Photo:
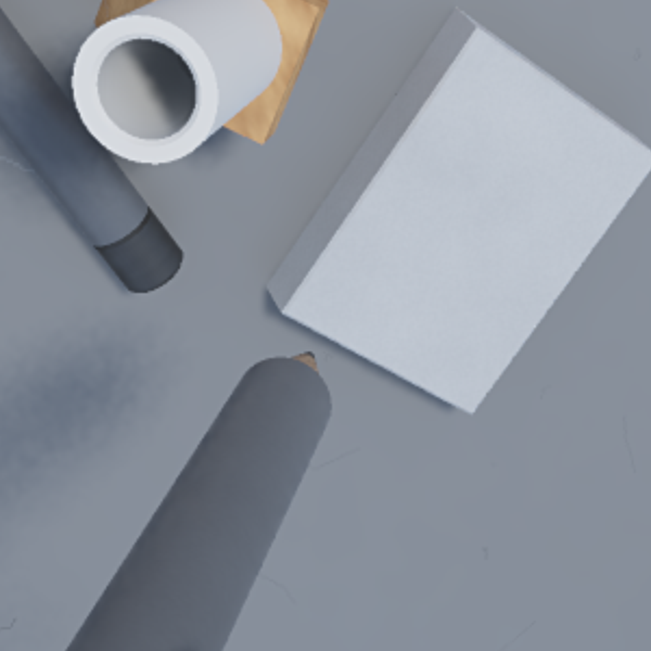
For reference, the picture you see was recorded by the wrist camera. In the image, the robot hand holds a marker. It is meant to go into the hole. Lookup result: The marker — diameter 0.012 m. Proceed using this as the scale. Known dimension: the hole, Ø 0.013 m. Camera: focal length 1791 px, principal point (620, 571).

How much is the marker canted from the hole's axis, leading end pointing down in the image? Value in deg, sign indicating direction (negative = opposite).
0

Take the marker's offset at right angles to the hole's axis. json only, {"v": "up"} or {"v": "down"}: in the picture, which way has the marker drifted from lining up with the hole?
{"v": "down"}

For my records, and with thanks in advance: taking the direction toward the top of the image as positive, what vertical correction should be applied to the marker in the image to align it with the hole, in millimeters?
+34.7 mm

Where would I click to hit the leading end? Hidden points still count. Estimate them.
(309, 355)

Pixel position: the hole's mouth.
(145, 90)

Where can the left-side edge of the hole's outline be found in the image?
(95, 90)

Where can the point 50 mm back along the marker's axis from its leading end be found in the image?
(238, 486)

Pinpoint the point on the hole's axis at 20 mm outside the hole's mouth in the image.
(105, 116)

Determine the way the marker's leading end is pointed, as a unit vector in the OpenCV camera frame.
[0.00, -0.40, 0.92]

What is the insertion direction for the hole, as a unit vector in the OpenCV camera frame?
[0.00, -0.40, 0.92]

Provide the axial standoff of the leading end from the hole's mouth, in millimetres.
4.2 mm

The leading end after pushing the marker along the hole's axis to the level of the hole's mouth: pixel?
(314, 347)
